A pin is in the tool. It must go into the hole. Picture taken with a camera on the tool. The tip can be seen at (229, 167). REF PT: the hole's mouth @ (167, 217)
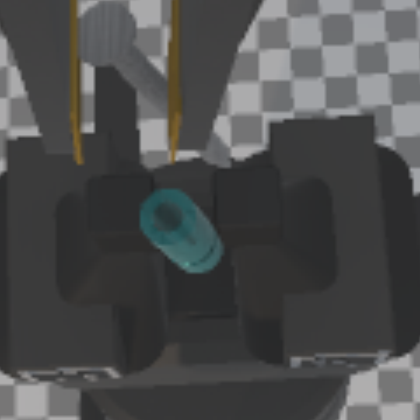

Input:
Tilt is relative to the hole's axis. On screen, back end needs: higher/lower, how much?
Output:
Lower, 10.1°
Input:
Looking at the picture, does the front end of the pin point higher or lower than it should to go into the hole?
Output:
lower
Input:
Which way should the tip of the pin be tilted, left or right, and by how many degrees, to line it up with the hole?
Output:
Left, 12.3 degrees
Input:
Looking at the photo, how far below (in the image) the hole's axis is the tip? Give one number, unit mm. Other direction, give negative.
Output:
-6.2
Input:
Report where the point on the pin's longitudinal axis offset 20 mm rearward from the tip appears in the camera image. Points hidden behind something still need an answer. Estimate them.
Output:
(169, 103)
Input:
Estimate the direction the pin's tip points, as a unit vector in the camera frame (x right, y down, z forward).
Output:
[0.41, 0.42, 0.81]
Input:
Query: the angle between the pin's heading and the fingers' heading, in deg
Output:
26.8
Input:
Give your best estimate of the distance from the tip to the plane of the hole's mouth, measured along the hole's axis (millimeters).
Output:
0.9
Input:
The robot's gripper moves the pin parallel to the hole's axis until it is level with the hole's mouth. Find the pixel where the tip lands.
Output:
(230, 168)
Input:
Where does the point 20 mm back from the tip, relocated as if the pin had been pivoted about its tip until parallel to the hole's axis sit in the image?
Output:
(203, 127)
